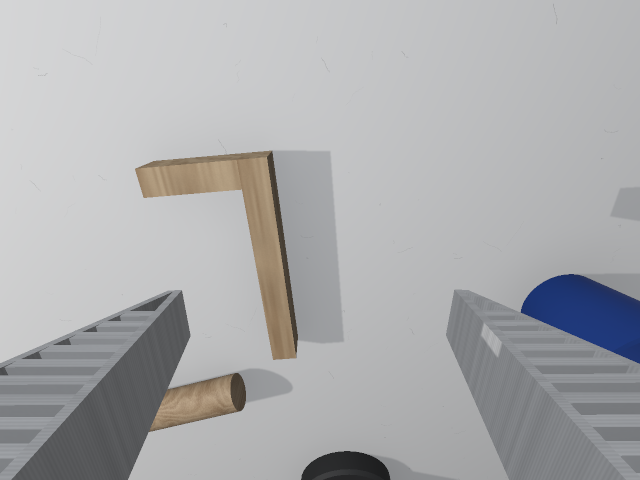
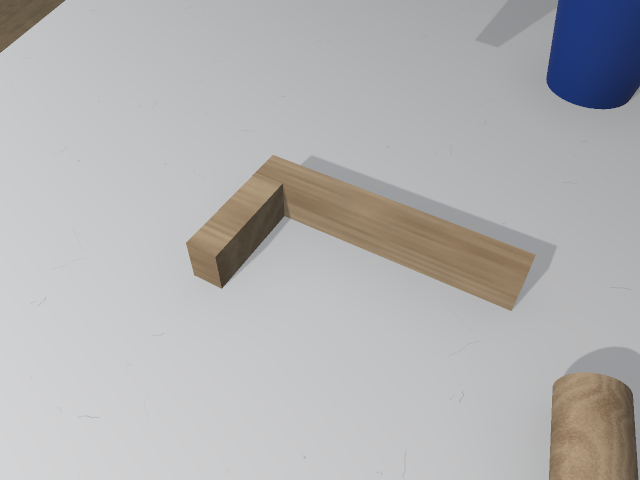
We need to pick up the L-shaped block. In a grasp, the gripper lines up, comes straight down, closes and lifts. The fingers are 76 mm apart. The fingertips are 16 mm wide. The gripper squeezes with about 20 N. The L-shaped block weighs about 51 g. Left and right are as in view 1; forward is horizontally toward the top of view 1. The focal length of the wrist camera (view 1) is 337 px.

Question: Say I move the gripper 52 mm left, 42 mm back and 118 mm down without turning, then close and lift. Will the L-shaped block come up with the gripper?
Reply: Yes.

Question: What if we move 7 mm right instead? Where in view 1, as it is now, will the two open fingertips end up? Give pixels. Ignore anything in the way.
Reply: (209, 313) and (472, 313)

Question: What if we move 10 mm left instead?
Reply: (150, 313) and (414, 313)
